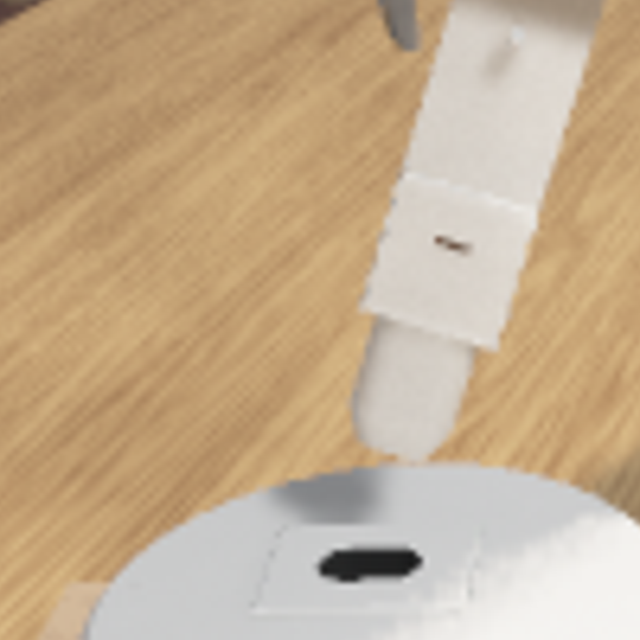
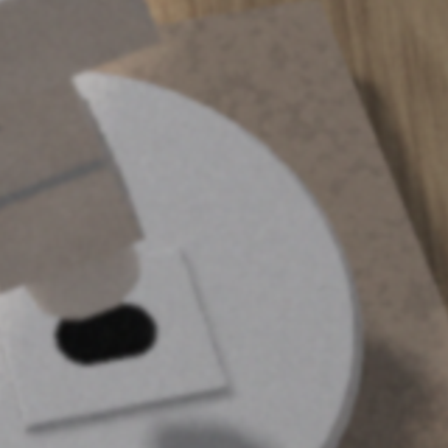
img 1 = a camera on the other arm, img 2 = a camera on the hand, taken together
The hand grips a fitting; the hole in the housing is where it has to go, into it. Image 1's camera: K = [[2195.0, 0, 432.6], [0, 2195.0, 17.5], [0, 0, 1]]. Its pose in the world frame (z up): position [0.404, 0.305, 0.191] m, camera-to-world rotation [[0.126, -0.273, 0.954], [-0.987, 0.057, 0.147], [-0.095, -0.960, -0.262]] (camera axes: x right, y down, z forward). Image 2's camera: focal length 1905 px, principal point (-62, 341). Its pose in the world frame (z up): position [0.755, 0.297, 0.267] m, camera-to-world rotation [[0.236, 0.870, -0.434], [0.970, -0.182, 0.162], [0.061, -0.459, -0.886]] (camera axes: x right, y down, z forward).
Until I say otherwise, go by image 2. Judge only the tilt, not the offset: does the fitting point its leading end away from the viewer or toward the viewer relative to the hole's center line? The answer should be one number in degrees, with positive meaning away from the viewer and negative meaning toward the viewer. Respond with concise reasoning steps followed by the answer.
Leading end at (93, 290)
30 mm back along its center line: (33, 188)
If it were straight, that would be at (131, 155)
The difference has a component of 47.9 px toward the viewer
At about 7.86 px/mm, that's 47.9 / 7.86 = 6.1 mm
Its back end leans asin(6.1 / 30) = 12° that way, so its leading end points away from the viewer
=> 12
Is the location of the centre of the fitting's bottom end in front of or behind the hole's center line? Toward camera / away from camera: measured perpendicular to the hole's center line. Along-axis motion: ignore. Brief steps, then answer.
Image 2: leading end at (93, 290), hole at (106, 333)
Image 1: leading end at (391, 444), hole at (369, 564)
Let g be the gap along the axis, d the offset away from image 2's camera, and s the offset to the right in image 2
s ≈ -3.0 mm
In image 2 it looks 4.6 mm out along the axis: 0.48 g + 0.88 d + 0.01 s = 4.6
In image 1 it looks 14.3 mm out along the axis: 0.88 g - 0.36 d + 0.32 s = 14.3
Solving: g = 15.9 mm, d = -3.4 mm
=> in front
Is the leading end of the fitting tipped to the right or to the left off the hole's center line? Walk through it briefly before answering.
Leading end at (93, 290)
30 mm back along its center line: (33, 188)
If it were straight, that would be at (131, 155)
The difference has a component of 84.6 px to the left
At about 9.36 px/mm, that's 84.6 / 9.36 = 9.0 mm
Its back end leans asin(9.0 / 30) = 17° that way, so its leading end points to the right
=> right
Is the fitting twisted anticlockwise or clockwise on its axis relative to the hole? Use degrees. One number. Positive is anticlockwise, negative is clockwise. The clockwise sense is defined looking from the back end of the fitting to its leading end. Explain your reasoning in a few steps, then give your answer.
Across its leading end, its midline runs from (57, 304) to (130, 277)
Matched to the hole, that would run from (57, 303) to (130, 277)
So it's rolled about 1° anticlockwise
=> 1
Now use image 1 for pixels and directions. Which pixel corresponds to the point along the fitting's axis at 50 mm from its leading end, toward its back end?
(502, 84)
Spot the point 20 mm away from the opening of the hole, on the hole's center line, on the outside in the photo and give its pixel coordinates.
(353, 422)
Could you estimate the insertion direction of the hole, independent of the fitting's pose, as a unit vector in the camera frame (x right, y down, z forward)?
[0.09, 0.96, 0.26]
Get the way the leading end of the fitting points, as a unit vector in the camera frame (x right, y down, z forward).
[-0.27, 0.92, 0.27]
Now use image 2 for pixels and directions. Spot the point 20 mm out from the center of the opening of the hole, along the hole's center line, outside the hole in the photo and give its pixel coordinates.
(129, 256)
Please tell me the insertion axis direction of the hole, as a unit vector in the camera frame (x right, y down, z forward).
[-0.06, 0.46, 0.89]
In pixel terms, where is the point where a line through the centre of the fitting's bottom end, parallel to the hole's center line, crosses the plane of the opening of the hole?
(77, 351)
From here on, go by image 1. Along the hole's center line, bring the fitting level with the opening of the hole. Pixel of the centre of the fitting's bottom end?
(404, 556)
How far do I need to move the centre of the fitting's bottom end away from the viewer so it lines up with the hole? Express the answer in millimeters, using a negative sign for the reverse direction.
-0.7
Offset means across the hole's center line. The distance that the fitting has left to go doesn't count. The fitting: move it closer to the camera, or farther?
Closer
